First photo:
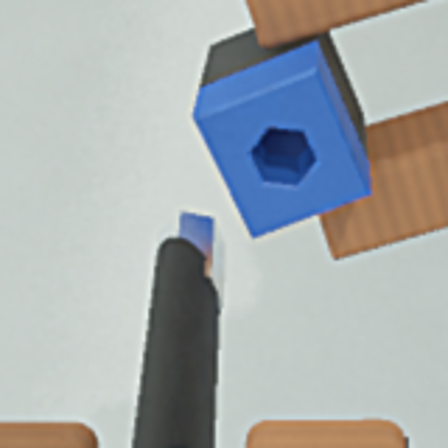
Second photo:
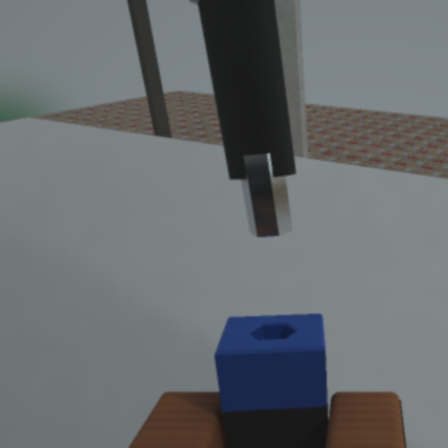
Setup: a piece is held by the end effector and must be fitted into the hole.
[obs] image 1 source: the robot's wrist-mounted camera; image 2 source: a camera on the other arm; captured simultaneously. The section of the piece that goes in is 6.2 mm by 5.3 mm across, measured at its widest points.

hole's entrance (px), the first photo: (283, 158)
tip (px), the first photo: (192, 238)
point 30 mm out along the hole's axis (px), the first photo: (274, 305)
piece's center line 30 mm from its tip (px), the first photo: (175, 444)
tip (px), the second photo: (271, 232)
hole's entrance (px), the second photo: (272, 330)
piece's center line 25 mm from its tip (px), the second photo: (240, 27)
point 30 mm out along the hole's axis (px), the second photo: (252, 84)
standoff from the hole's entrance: 12 mm
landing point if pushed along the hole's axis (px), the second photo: (277, 309)
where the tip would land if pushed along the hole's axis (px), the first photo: (202, 187)

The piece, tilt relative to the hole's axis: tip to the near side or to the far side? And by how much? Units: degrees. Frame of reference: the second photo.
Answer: far side, 1°

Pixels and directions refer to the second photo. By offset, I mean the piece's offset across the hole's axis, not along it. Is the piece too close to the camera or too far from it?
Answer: Too far

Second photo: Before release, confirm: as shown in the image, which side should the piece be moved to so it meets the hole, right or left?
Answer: Left

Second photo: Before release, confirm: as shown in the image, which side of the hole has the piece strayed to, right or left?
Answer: Right

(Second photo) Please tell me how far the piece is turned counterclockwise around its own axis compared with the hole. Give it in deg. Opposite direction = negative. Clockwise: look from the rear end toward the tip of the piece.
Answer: -6

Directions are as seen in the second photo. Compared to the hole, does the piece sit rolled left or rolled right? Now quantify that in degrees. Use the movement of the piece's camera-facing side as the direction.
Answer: left, 6°

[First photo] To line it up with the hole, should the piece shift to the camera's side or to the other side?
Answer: the camera's side

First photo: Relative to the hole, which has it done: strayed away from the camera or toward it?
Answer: away
